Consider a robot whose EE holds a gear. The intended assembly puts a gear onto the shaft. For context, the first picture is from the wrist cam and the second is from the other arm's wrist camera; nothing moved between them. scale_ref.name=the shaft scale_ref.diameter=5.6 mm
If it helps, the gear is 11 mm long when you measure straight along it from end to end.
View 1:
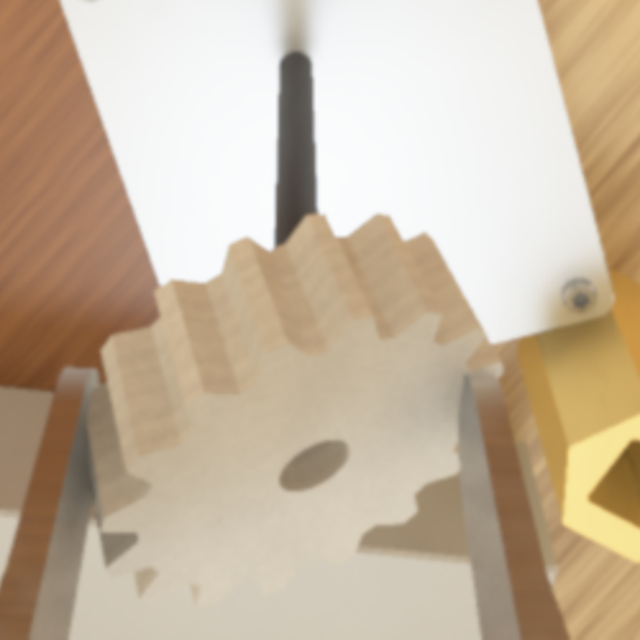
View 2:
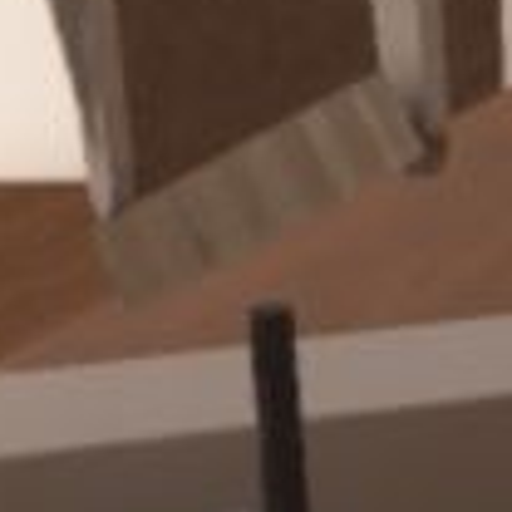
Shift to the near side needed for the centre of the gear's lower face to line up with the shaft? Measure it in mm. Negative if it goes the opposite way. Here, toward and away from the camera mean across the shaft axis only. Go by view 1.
1

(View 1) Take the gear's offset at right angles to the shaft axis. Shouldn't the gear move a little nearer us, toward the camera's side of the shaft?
Yes

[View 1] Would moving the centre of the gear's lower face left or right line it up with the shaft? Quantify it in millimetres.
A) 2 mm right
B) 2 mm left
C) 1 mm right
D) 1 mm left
A

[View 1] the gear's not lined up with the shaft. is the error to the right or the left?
to the left

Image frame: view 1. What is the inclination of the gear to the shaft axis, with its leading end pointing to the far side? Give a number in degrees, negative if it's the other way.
-16

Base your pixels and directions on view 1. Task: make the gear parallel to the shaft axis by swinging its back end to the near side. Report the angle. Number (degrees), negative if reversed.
16
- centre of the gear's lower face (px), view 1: [275, 356]
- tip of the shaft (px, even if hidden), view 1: [296, 283]
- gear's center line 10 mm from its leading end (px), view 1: [311, 455]
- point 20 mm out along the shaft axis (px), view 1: [297, 439]
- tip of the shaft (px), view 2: [269, 308]
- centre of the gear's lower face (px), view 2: [278, 231]
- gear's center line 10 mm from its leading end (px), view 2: [238, 157]
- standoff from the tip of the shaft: 9 mm
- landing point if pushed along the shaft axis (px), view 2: [284, 303]
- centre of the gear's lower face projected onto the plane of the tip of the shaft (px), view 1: [276, 293]
